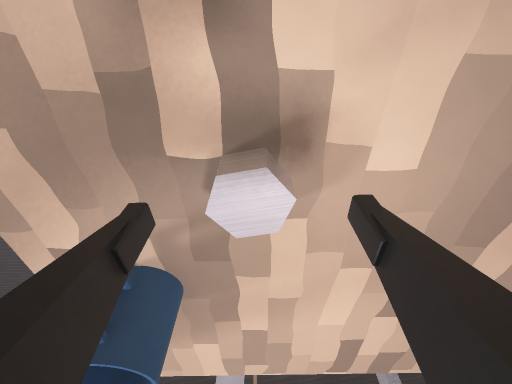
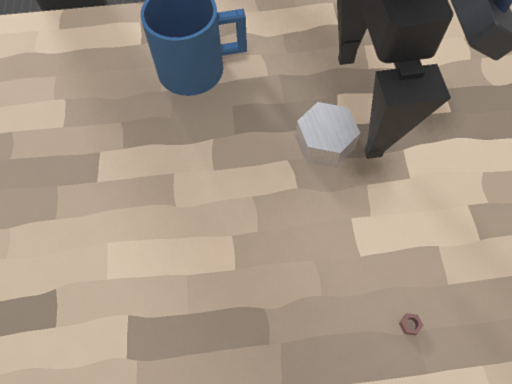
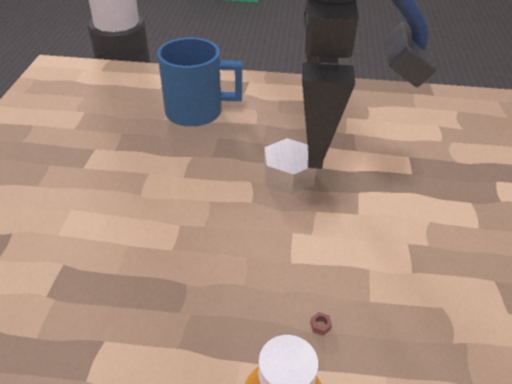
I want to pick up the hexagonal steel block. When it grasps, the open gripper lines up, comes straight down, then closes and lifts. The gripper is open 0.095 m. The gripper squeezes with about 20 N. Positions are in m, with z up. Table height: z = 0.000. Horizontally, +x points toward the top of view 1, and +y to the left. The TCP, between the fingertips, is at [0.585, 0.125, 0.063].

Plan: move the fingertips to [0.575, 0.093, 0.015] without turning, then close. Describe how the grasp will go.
A finger hits the hexagonal steel block on the way in.

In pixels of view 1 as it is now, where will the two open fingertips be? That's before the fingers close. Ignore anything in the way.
[229, 179] and [368, 174]

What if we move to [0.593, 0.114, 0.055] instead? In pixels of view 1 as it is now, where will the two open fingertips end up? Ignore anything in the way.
[176, 189] and [368, 182]

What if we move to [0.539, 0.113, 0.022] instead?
[205, 226] and [331, 221]

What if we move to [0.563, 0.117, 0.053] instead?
[181, 231] and [347, 225]

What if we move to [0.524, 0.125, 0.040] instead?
[186, 258] and [318, 254]
